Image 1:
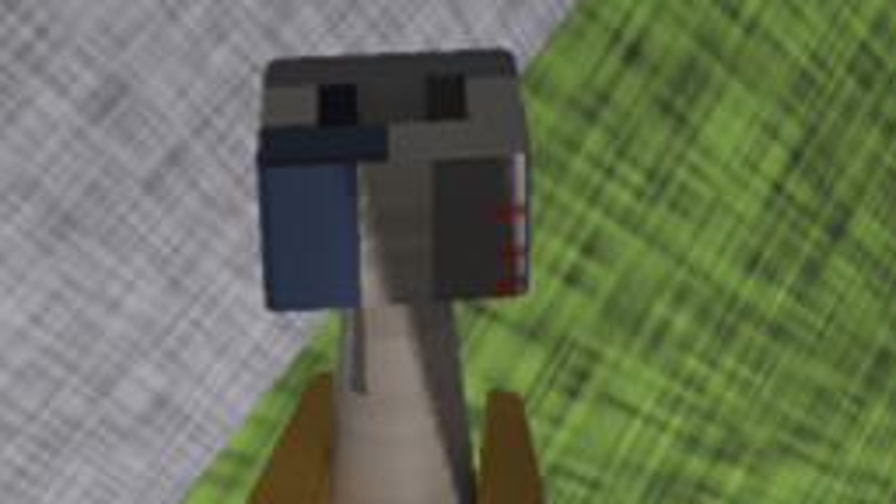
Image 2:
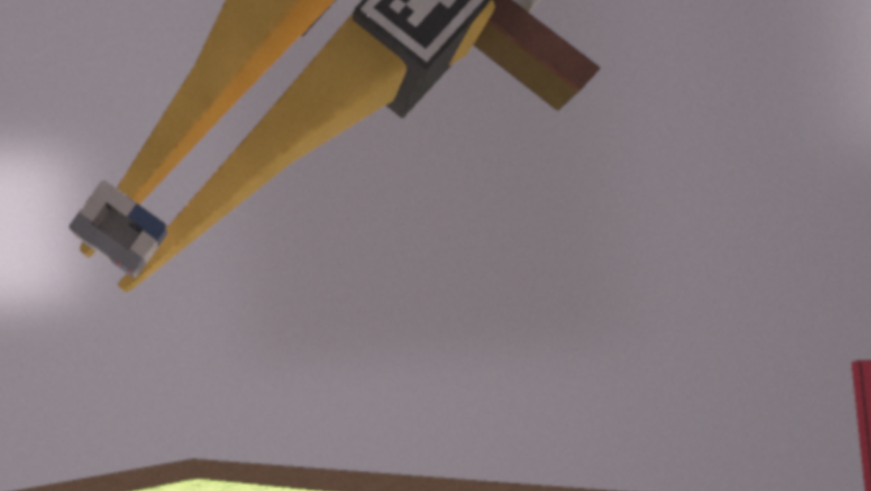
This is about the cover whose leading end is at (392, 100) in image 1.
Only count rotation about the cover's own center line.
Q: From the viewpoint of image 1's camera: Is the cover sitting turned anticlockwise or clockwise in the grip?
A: anticlockwise
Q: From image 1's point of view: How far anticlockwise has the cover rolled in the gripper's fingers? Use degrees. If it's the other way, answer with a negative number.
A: 7.0
